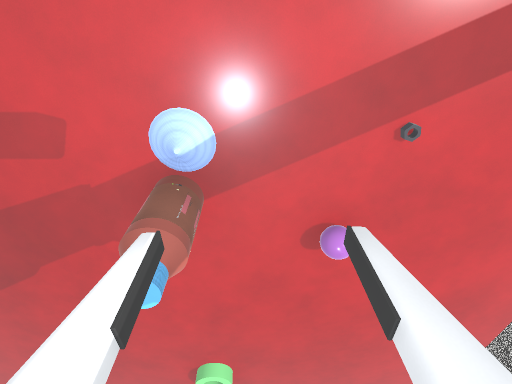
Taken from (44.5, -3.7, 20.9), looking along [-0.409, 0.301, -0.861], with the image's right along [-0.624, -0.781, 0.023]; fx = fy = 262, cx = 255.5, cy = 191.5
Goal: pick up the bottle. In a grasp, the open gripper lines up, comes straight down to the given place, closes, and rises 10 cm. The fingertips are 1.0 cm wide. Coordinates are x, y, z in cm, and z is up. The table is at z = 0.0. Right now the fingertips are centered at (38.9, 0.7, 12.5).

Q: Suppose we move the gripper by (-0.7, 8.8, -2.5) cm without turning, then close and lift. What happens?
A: It's held firmly, and lifts cleanly.

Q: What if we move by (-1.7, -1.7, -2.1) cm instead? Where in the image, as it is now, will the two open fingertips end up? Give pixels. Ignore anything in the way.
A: (225, 213) and (379, 209)

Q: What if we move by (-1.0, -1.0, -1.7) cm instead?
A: (203, 218) and (361, 214)
